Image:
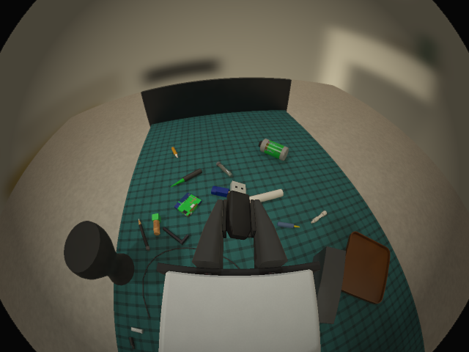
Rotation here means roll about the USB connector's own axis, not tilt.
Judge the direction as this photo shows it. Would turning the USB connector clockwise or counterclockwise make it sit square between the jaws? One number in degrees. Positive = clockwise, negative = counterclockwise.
-23
